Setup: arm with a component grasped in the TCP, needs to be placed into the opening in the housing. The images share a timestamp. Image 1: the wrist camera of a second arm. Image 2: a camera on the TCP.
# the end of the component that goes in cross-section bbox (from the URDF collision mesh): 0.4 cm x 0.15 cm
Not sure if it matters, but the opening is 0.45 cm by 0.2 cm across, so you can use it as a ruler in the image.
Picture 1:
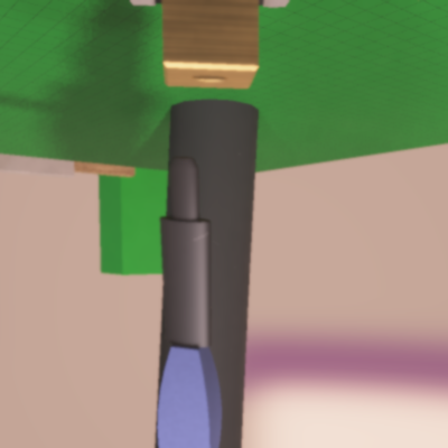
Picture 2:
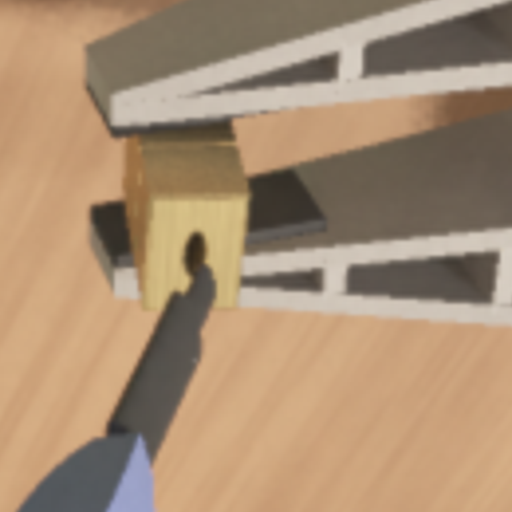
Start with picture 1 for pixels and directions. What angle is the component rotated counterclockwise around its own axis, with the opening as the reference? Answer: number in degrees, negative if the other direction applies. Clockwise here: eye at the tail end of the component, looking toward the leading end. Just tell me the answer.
18.2
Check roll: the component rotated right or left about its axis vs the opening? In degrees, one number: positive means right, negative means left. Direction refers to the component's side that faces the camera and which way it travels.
-18.2
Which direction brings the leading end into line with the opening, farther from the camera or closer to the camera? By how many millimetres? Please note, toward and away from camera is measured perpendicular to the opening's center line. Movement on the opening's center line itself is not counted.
0 mm
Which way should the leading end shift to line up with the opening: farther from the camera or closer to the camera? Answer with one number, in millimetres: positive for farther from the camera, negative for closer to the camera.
0
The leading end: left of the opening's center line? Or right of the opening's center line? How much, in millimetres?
left, 3 mm
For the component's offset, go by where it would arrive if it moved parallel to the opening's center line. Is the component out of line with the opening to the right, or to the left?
left
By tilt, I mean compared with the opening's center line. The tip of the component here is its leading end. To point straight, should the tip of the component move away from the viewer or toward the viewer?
away
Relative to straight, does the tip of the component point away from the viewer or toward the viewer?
toward
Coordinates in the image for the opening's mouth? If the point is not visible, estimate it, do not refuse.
(209, 78)
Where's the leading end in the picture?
(183, 157)
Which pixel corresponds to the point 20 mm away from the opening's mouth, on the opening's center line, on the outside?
(211, 240)
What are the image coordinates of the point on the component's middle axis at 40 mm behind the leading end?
(190, 417)
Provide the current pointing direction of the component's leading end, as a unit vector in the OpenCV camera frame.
[0.03, -0.90, -0.44]
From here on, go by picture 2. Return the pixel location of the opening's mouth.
(194, 255)
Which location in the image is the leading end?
(209, 277)
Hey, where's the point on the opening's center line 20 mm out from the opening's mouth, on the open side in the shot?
(219, 380)
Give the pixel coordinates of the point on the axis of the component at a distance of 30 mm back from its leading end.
(111, 484)
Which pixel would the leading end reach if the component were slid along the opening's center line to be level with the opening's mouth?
(197, 219)
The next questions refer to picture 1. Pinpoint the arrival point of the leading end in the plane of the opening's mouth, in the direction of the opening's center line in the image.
(182, 77)
